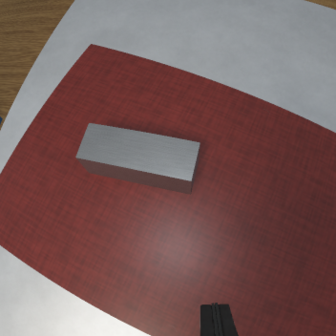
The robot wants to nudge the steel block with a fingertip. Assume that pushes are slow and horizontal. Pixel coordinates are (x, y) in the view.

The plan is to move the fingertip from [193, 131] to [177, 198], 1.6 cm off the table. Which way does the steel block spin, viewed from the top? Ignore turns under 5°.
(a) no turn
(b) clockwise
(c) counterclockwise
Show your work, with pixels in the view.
In the view, it goes mostly down.
The center of mass is at [139, 158].
The push's line passes right of the center of mass.
Pushing down, right of the center of mass, turns it clockwise.
Answer: b
